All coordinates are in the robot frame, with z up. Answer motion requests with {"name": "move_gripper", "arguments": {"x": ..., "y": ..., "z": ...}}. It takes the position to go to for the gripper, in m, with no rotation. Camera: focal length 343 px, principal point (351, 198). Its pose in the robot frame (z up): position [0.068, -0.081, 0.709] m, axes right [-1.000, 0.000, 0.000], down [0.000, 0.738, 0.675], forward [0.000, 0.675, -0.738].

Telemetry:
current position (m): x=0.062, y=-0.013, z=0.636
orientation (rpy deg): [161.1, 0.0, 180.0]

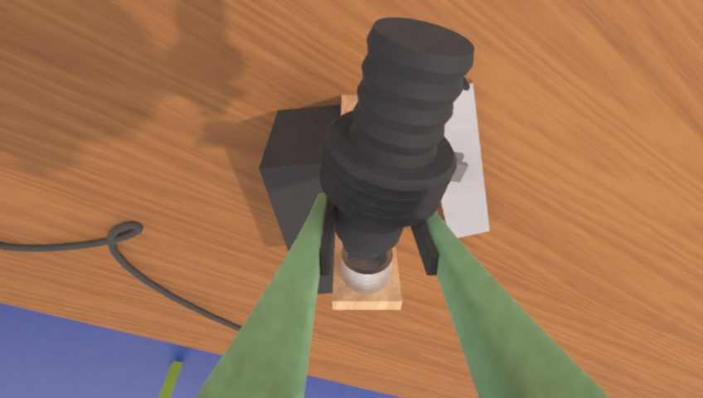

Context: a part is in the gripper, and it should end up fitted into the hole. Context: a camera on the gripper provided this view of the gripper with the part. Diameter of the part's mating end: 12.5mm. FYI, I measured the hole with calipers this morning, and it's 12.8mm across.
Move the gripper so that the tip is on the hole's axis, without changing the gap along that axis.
{"name": "move_gripper", "arguments": {"x": 0.060, "y": -0.013, "z": 0.636}}

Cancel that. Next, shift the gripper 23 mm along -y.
{"name": "move_gripper", "arguments": {"x": 0.062, "y": -0.036, "z": 0.636}}

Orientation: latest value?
[161.1, 0.0, 180.0]
